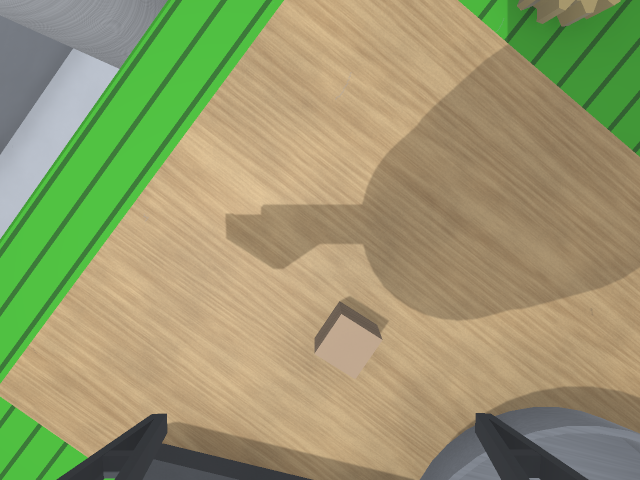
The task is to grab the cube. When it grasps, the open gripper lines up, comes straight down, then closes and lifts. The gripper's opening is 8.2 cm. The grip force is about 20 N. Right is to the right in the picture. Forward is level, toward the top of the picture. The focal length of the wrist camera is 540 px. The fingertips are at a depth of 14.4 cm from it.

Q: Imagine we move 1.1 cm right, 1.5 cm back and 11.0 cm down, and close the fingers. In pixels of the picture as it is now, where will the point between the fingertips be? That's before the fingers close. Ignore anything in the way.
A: (344, 339)

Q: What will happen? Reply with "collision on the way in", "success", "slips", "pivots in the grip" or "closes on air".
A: success
